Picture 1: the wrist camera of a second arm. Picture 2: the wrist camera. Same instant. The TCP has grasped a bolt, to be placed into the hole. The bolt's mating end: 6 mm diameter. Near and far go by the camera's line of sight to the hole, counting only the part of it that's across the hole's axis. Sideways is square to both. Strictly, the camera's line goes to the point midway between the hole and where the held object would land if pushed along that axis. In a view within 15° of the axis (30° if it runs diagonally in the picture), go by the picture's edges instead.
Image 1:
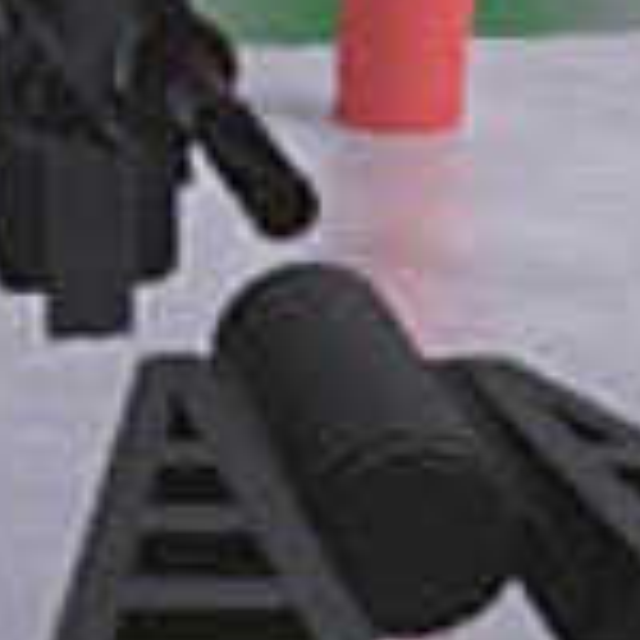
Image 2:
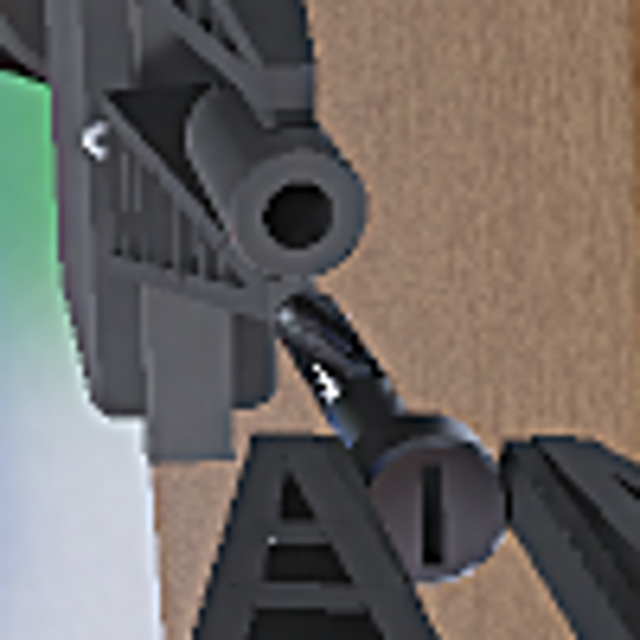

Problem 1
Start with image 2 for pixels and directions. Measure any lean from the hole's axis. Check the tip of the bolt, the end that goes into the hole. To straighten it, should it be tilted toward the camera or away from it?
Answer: Toward the camera
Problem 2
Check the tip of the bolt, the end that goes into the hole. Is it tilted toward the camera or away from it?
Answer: Away from it
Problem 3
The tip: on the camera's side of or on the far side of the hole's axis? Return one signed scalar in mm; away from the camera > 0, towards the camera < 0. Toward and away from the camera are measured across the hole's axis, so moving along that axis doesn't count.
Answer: 1.4
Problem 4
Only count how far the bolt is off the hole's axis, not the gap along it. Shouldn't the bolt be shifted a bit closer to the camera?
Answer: Yes
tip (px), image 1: [286, 210]
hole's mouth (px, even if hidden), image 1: [300, 344]
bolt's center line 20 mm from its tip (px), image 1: [228, 135]
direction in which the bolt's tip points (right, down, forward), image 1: [0.06, 0.39, -0.92]
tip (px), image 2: [307, 320]
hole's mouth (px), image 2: [298, 215]
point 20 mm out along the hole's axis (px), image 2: [340, 282]
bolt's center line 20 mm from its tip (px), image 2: [355, 395]
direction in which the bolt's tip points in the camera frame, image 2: [0.00, -0.36, 0.93]
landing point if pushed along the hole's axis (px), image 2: [267, 249]
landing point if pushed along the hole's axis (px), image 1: [348, 307]
